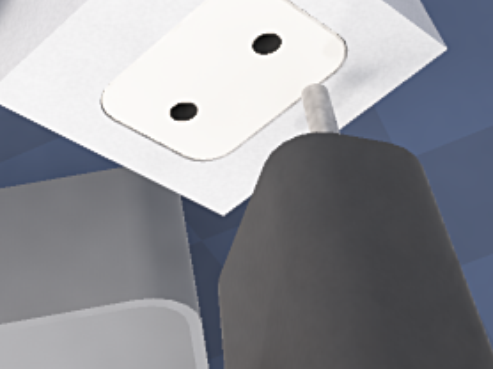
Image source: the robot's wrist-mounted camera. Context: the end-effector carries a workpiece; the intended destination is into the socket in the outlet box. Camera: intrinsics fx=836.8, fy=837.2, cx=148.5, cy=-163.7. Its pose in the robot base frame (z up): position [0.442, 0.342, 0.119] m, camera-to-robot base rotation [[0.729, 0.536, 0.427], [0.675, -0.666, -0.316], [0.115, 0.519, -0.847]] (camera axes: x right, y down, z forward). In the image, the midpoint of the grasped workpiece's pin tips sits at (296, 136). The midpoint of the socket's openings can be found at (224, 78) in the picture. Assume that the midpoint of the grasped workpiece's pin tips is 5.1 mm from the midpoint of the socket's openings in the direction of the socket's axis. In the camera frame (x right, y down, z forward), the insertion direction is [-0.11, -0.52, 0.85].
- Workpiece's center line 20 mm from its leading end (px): (318, 241)
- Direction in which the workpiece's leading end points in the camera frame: [0.00, -0.42, 0.91]
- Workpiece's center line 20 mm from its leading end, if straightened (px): (333, 251)
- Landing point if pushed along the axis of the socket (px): (288, 111)

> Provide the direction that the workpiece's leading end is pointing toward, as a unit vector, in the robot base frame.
[0.16, -0.01, -0.99]

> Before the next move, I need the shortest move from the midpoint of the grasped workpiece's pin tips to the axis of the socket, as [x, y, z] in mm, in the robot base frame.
[-14.6, -0.9, 0.0]

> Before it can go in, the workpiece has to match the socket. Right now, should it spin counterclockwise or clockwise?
clockwise

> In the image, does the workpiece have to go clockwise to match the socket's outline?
Yes.

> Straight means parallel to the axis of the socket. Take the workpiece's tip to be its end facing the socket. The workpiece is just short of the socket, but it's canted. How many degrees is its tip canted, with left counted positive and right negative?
-5°

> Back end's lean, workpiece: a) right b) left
b

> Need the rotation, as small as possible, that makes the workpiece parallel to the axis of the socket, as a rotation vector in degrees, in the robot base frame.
[0, 9, 0]

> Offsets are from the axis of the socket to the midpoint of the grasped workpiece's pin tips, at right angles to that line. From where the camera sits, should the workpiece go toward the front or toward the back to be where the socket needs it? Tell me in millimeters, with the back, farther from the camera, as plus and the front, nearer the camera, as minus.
-11.9 mm

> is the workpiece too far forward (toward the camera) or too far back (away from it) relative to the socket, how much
too far back, 11.9 mm

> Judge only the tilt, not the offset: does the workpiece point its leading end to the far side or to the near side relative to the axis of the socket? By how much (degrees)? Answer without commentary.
Far side, 8°

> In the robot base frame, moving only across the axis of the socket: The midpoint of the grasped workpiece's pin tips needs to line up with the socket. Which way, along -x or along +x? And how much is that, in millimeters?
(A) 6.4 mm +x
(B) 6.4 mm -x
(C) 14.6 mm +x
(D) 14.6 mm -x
D
